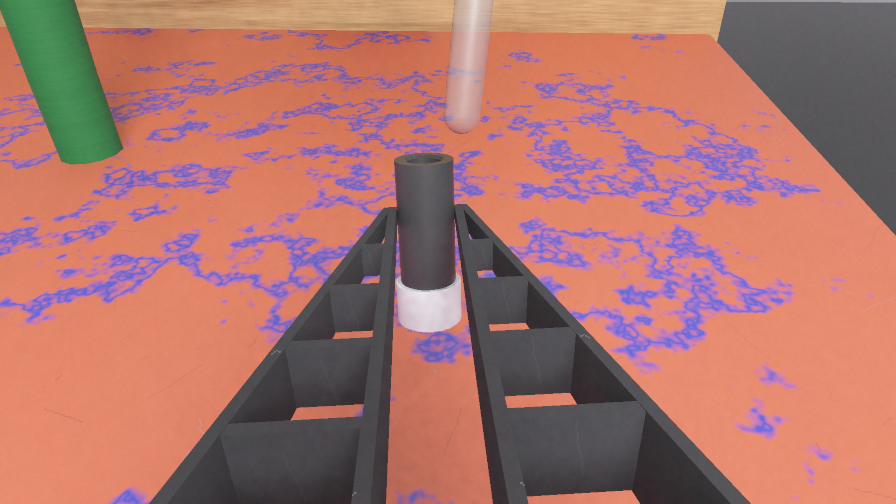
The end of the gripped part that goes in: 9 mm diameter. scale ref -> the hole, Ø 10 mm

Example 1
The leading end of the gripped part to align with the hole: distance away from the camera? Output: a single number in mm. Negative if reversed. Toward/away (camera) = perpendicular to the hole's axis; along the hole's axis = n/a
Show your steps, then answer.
Tip at [459, 133], hole at [423, 158]
Gap along the axis ≈ 10.6 mm
Pushed straight in, it lands at [460, 175]
Its miss has a component of 17.4 px nearer to the camera
Scale that way ≈ 0.85 px/mm
Offset = 17.4 / 0.85 = 20.5 mm
So: 20.5
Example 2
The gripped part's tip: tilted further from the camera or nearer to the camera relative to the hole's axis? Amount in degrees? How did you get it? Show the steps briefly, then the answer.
If it were straight, the gripped part would be seen about 80° from end-on
It's seen about 84° from end-on
Its tail end leans 84 - 80 = 4° further from the camera, so its tip points nearer to the camera
So: 4 degrees nearer
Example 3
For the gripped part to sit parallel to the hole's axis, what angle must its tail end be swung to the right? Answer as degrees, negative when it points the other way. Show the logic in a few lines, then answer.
Tip at [459, 133]
20 mm back along its center line: [468, 48]
If it were straight, that would be at [458, 48]
The difference has a component of 10.6 px to the right
At about 4.22 px/mm, that's 10.6 / 4.22 = 2.5 mm
Its tail end leans asin(2.5 / 20) = 7° that way, so its tip points to the left
So: -7
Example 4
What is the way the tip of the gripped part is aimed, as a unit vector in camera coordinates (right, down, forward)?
[-0.10, 0.95, 0.30]
